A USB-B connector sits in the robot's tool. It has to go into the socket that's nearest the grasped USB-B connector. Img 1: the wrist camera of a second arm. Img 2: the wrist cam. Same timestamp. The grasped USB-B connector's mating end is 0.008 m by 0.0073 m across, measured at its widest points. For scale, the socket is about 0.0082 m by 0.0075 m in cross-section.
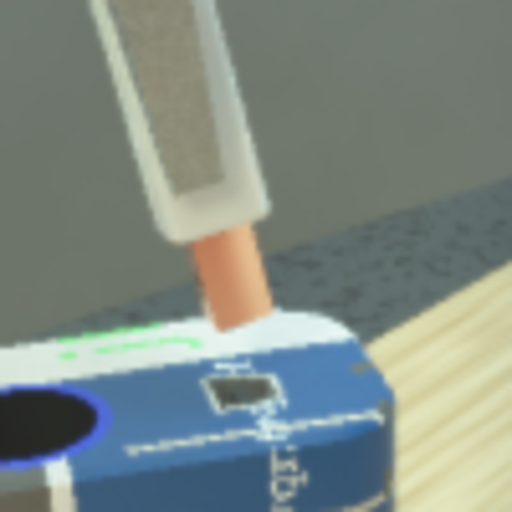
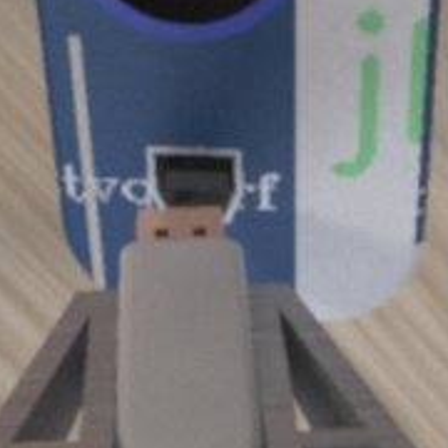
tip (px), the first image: x=240, y=317
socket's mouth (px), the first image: x=243, y=390
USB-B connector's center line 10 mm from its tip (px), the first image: x=218, y=239
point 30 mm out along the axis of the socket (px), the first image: x=231, y=156
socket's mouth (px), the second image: x=195, y=185
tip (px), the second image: x=181, y=241
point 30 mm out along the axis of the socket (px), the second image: x=149, y=379
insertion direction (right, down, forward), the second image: [0.11, -0.64, 0.76]
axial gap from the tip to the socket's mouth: 9.7 mm
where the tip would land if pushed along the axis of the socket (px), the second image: x=194, y=185
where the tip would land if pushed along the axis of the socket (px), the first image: x=243, y=390
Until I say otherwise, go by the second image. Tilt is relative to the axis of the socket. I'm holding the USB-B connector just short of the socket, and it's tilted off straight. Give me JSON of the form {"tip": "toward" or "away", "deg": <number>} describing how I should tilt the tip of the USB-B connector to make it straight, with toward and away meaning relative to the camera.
{"tip": "toward", "deg": 12}
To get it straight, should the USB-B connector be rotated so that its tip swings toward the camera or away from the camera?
Toward the camera
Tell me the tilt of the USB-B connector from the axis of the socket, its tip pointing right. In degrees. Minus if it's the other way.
-7
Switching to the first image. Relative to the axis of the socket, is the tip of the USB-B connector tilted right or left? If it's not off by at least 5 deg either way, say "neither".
right
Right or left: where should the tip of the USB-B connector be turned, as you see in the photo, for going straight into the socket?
left
